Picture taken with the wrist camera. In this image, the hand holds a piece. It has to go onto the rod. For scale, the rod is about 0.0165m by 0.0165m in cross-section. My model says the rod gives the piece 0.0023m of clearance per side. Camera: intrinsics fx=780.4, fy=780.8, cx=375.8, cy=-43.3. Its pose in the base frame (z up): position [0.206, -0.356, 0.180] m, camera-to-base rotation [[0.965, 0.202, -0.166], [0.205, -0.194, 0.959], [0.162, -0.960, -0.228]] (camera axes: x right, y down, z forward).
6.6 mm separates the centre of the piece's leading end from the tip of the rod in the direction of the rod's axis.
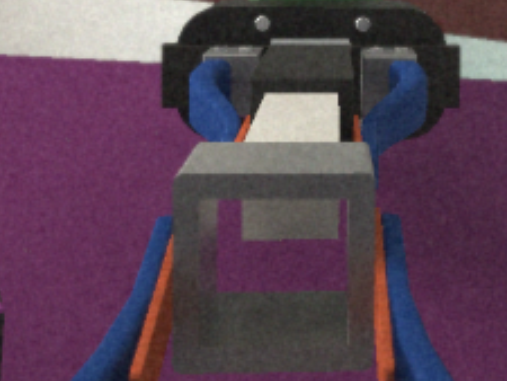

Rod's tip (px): x=290, y=191
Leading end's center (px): x=282, y=227
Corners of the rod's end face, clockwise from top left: x=242, y=144, x=339, y=144, x=338, y=239, x=242, y=239
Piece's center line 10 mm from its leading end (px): x=277, y=252
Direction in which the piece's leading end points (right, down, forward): [-0.05, -0.02, 1.00]
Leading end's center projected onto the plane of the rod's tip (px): x=284, y=213
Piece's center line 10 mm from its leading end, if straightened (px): x=277, y=252

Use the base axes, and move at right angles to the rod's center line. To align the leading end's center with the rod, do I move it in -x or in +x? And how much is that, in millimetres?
0 mm

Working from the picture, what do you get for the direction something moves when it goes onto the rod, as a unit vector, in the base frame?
[-0.22, 0.95, -0.21]

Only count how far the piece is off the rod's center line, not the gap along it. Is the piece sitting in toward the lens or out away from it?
out

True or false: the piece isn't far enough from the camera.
False

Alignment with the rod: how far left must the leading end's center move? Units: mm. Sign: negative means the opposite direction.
0

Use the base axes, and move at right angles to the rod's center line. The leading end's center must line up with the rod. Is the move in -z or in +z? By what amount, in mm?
4 mm +z

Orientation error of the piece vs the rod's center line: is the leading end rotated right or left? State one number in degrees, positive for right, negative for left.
0

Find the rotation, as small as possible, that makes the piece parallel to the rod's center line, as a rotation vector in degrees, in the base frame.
[0, 0, 0]
